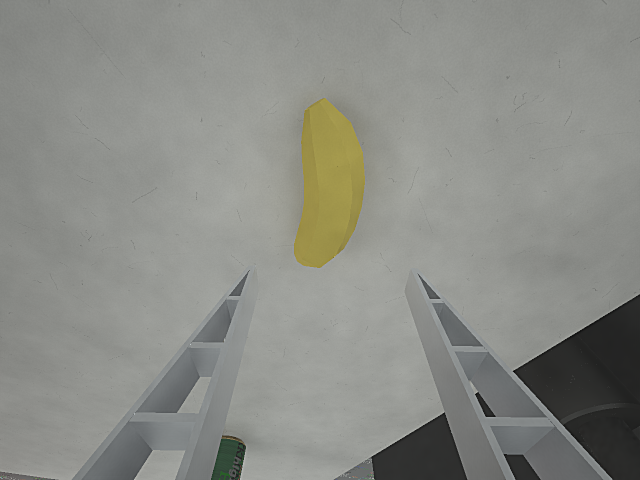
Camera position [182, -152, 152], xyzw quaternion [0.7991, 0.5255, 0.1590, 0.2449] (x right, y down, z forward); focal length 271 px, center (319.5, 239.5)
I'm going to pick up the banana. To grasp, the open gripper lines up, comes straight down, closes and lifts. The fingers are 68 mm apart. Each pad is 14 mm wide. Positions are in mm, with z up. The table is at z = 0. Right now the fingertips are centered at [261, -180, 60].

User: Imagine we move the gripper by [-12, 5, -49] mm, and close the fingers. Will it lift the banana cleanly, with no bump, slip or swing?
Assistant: Yes

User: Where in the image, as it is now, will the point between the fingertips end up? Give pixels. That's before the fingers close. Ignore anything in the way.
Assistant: [329, 205]

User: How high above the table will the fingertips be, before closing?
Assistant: 11 mm
